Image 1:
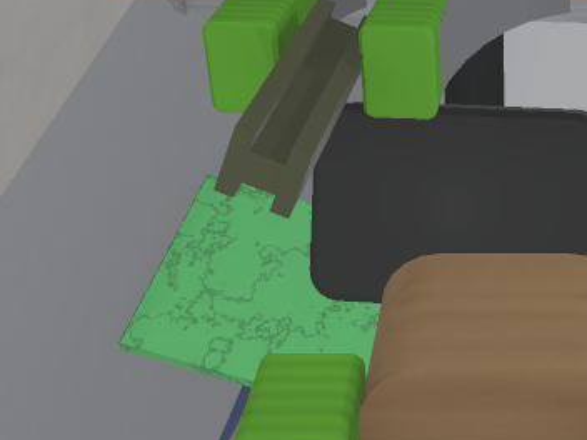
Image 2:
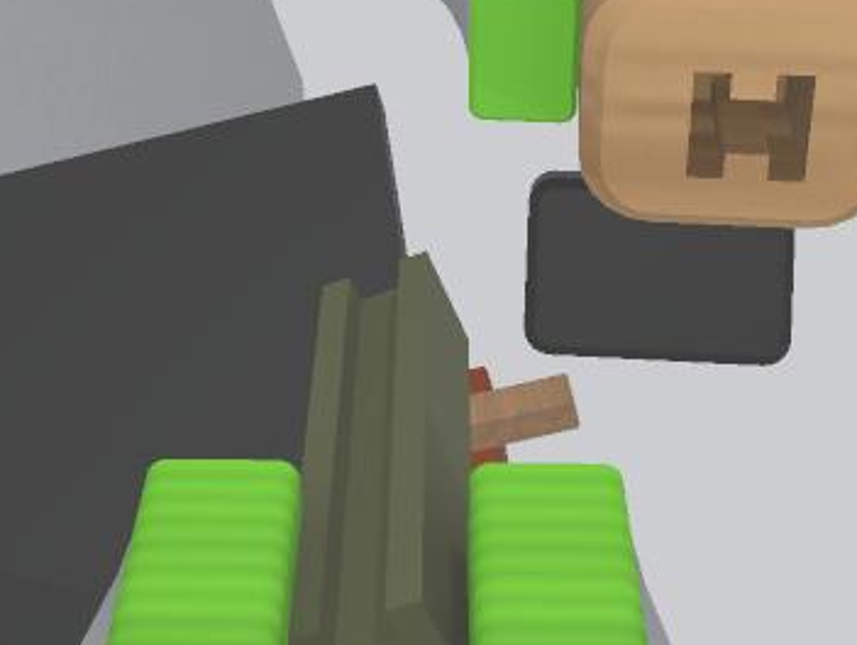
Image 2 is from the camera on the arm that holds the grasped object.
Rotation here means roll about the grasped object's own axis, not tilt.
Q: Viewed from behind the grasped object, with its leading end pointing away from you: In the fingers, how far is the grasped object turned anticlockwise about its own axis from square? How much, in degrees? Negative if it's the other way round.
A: 22
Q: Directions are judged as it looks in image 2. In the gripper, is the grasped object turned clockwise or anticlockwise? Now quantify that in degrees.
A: Anticlockwise, 22°
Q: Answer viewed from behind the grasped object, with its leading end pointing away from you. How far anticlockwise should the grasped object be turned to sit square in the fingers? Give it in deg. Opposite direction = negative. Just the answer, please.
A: -22
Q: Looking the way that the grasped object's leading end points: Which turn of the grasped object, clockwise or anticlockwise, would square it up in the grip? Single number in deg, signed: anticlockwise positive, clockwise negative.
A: -22
